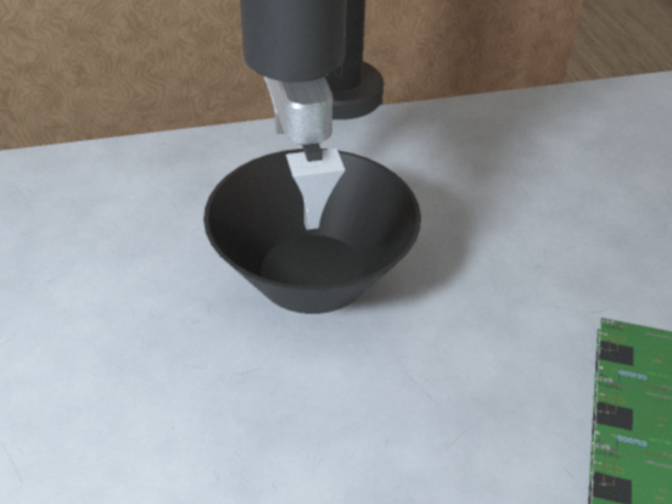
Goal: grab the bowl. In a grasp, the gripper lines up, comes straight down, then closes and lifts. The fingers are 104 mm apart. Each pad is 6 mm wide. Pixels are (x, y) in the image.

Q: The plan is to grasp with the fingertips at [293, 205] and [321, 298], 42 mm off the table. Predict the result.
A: A finger hits the bowl on the way in.
